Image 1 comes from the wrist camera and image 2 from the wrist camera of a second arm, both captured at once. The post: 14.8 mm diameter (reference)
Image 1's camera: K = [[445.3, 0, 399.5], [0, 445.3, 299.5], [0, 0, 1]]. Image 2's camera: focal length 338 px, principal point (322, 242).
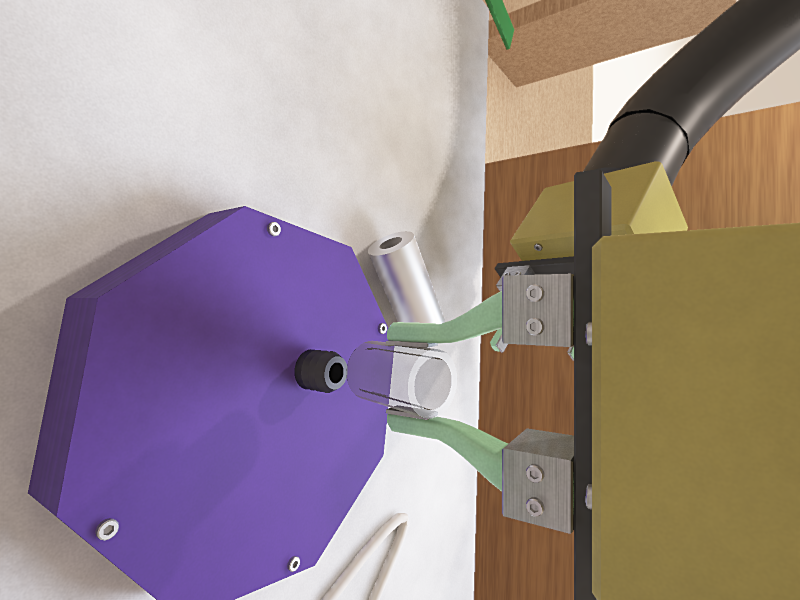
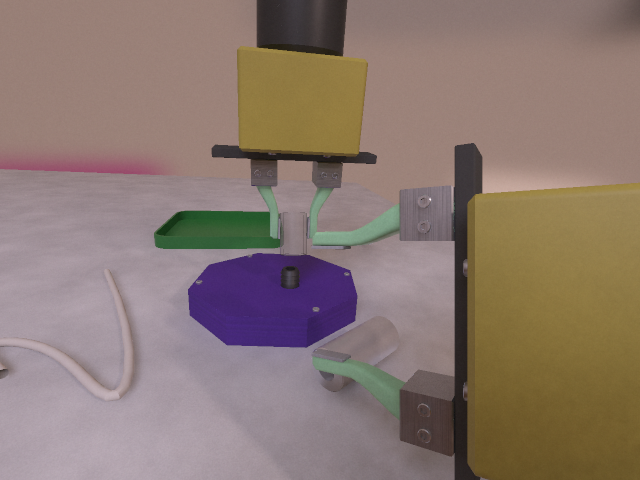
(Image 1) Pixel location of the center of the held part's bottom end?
(370, 369)
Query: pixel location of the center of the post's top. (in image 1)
(336, 372)
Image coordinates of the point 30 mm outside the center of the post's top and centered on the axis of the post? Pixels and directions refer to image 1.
(406, 382)
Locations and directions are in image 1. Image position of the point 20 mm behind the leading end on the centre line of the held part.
(409, 378)
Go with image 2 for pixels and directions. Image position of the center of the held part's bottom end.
(293, 254)
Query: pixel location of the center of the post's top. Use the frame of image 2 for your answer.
(290, 268)
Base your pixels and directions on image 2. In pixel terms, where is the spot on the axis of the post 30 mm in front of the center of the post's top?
(291, 230)
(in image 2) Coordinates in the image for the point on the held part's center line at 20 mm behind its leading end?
(293, 227)
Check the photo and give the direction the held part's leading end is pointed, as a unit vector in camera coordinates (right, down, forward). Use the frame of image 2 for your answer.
[0.00, 1.00, 0.06]
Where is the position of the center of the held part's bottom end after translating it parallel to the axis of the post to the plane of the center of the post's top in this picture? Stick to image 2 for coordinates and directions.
(293, 270)
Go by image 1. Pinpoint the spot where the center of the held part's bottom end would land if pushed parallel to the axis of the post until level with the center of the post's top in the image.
(343, 366)
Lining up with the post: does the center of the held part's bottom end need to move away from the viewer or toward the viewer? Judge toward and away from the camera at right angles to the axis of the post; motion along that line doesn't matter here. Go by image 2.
away
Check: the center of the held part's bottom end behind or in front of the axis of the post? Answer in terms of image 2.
in front
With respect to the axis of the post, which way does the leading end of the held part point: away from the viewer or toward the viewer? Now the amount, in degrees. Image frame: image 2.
toward, 13°
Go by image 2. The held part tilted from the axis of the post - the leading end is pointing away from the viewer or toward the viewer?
toward
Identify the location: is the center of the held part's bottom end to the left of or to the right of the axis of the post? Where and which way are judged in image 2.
right
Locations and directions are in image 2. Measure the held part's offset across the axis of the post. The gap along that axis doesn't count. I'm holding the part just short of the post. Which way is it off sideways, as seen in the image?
Right.
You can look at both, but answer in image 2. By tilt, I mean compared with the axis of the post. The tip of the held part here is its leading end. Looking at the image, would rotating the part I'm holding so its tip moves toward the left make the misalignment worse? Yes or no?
No
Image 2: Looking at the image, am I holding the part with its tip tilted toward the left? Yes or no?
No
